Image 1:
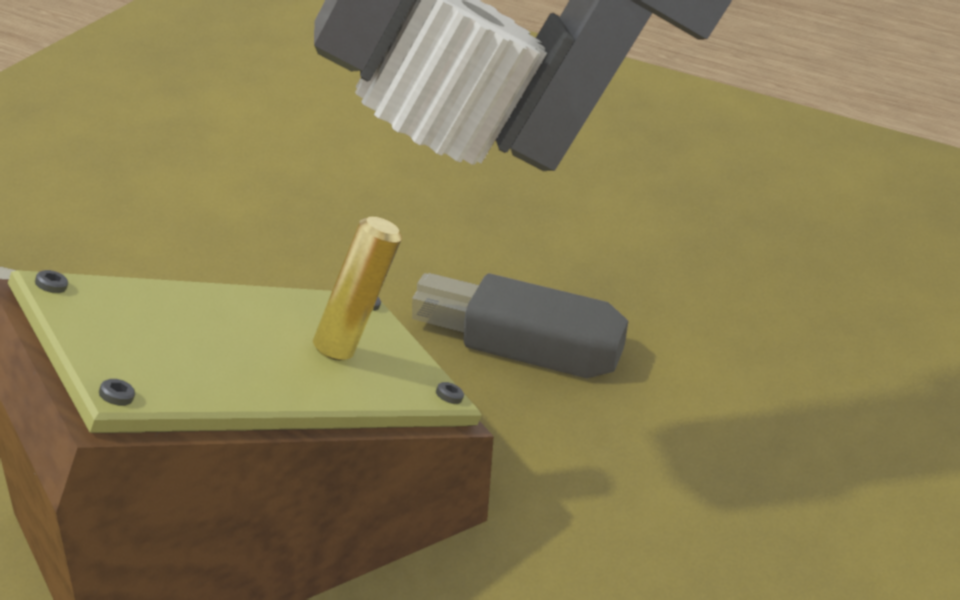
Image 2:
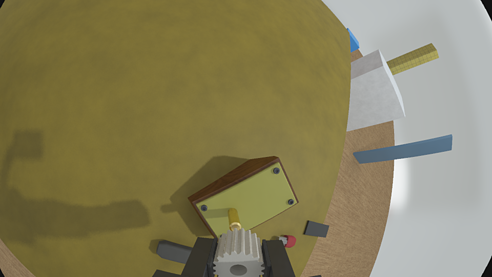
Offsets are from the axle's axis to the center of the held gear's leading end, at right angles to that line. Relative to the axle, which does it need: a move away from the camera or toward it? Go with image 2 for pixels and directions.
toward
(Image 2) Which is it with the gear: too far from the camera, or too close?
Too far from the camera, 1 mm.
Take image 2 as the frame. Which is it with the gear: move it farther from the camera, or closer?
Move it closer to the camera, 1 mm.
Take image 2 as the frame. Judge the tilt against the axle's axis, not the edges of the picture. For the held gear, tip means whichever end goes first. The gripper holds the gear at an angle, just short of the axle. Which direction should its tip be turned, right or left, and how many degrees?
Left, 8 degrees
